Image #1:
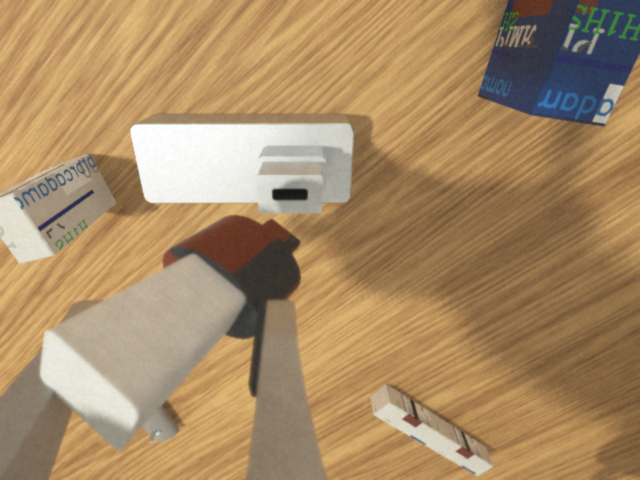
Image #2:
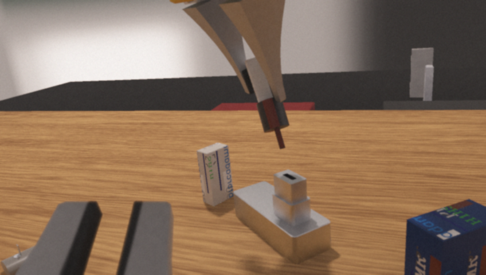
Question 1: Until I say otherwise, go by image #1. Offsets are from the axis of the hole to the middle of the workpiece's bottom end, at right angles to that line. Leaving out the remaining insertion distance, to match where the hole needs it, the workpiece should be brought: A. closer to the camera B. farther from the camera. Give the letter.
A
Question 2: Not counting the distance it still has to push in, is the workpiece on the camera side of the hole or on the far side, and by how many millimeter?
On the far side, 4.1 mm.
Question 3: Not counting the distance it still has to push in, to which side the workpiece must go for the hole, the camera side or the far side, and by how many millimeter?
To the camera side, 4.1 mm.
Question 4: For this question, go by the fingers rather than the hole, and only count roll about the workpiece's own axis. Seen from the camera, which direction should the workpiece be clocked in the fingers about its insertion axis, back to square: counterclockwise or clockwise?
counterclockwise
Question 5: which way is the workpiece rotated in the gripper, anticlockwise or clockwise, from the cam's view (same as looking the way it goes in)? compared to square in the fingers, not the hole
clockwise
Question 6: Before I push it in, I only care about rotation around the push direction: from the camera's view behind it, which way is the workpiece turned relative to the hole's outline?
Clockwise
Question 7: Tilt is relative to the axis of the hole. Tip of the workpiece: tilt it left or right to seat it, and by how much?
Left by 25°
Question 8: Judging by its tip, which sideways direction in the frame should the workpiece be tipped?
Left
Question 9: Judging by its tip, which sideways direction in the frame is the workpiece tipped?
Right
